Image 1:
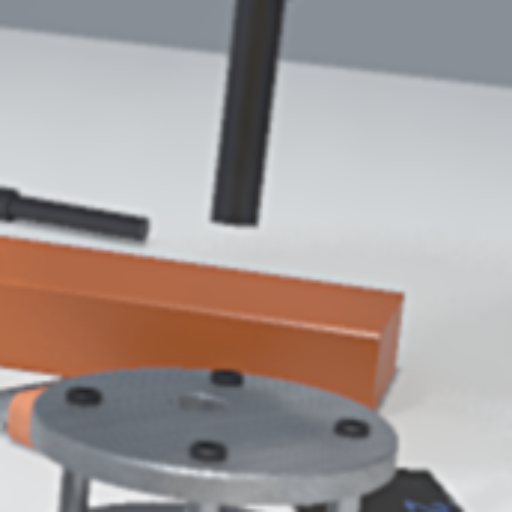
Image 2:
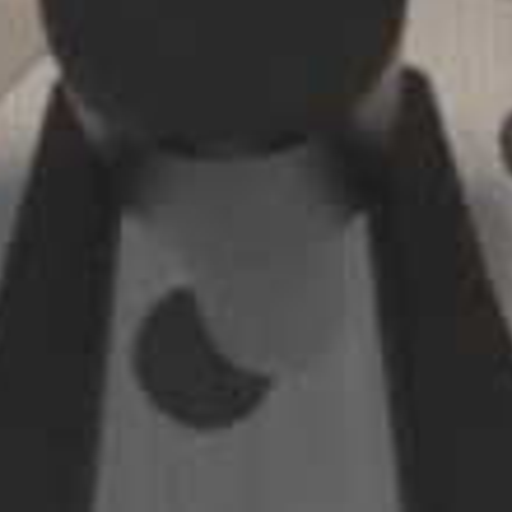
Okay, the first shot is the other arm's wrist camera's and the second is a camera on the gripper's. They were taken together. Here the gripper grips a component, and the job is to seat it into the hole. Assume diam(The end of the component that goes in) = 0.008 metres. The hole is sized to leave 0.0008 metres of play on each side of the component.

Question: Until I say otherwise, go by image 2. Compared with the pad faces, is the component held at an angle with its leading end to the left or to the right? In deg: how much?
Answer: Right, 2 degrees
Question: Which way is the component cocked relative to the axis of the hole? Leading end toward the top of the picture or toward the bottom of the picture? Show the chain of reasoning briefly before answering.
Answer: Leading end at x=274, y=300
50 mm back along its center line: x=240, y=85
If it were straight, that would be at x=288, y=143
The difference has a component of 57.8 px toward the top of the picture
At about 28.5 px/mm, that's 57.8 / 28.5 = 2.0 mm
Its top leans asin(2.0 / 50) = 2° that way, so its leading end points toward the bottom of the picture
=> Down
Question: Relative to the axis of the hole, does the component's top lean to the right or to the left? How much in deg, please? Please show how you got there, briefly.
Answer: Leading end at x=274, y=300
50 mm back along its center line: x=240, y=85
If it were straight, that would be at x=288, y=143
The difference has a component of 48.1 px to the left
At about 28.39 px/mm, that's 48.1 / 28.39 = 1.7 mm
Its top leans asin(1.7 / 50) = 2° that way, so its leading end points to the right
=> Left, 2 degrees
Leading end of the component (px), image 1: x=234, y=223
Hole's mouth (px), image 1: x=197, y=402
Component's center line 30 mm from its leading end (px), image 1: x=256, y=35
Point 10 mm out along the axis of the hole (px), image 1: x=204, y=343
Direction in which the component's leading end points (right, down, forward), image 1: [-0.13, 0.99, 0.11]
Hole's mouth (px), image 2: x=205, y=350
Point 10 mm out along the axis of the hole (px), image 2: x=203, y=336
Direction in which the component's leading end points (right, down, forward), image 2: [0.04, 0.41, 0.91]
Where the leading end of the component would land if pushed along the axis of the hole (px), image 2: x=269, y=351
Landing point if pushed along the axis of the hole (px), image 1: x=213, y=409
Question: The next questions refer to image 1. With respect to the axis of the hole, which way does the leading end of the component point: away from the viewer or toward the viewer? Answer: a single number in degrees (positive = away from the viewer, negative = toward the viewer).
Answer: -3
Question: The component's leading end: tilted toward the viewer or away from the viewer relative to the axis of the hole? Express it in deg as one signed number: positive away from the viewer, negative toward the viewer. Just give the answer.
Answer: -3
